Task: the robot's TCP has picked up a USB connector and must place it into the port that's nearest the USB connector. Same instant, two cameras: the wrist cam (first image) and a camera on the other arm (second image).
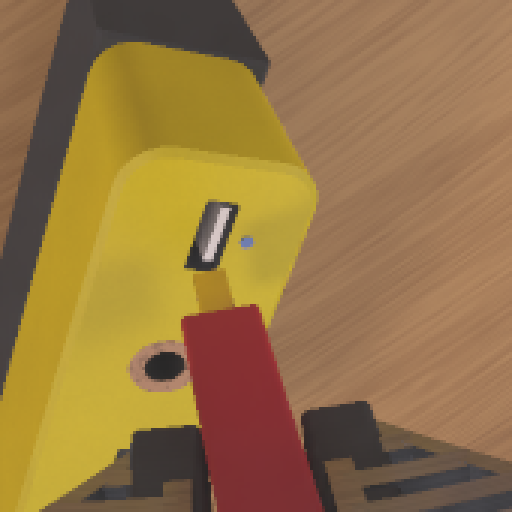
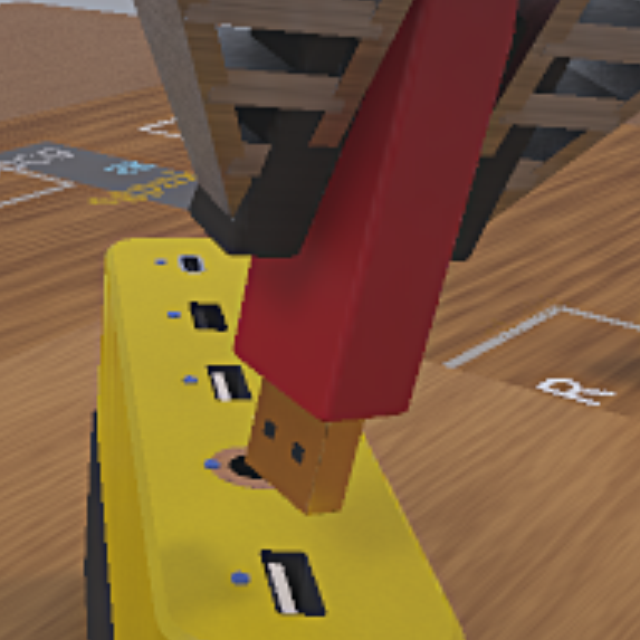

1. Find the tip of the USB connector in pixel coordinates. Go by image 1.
x=213, y=303
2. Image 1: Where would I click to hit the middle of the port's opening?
x=211, y=237
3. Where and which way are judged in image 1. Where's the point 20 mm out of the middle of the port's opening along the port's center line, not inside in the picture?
x=244, y=324
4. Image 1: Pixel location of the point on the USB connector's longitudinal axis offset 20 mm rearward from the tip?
x=236, y=398
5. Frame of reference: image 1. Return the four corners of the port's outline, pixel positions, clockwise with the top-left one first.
x=207, y=199, x=241, y=203, x=216, y=272, x=183, y=269
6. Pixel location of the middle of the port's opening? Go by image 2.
x=291, y=581
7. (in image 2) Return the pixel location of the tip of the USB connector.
x=291, y=486
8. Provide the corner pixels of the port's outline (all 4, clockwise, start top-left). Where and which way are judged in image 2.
x=258, y=550, x=305, y=551, x=328, y=616, x=277, y=614
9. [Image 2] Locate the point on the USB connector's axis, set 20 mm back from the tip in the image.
x=333, y=309
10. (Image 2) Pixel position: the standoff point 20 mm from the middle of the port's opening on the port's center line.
x=317, y=409
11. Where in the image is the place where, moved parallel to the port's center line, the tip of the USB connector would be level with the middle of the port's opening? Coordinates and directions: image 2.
x=281, y=552
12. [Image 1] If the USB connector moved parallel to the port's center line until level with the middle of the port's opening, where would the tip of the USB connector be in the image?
x=201, y=268
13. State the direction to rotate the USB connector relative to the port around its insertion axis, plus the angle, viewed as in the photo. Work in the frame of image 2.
clockwise, 23°
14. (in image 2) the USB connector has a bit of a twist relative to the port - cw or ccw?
ccw
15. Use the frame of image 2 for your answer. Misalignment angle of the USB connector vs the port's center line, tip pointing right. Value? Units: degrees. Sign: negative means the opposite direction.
-4
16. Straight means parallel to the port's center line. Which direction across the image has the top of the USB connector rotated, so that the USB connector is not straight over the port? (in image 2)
Right
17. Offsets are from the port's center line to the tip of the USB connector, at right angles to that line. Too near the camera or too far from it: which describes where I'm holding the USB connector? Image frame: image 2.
Too far from it.
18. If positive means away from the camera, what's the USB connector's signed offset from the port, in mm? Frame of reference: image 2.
+5.6 mm
